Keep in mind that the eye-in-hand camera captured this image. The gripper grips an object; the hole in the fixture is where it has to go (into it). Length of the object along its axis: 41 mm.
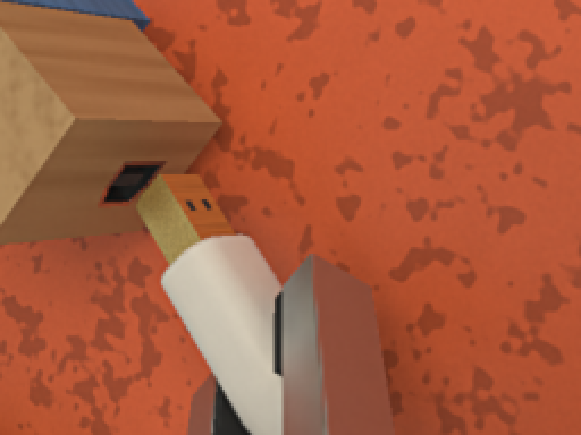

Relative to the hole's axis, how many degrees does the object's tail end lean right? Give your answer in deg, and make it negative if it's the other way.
-8

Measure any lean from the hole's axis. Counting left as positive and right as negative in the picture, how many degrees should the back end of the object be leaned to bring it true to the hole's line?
-8°

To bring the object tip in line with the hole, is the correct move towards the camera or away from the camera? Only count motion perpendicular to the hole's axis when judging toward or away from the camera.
away

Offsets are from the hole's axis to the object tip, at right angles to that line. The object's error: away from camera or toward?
Toward the camera.

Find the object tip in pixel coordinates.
(163, 189)

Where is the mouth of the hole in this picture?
(129, 183)

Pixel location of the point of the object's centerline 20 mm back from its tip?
(234, 306)

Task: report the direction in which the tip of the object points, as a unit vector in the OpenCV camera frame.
[-0.52, -0.77, 0.38]

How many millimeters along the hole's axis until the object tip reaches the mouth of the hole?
7 mm

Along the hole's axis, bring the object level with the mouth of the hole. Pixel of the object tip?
(136, 157)

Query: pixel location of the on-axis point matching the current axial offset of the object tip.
(155, 215)
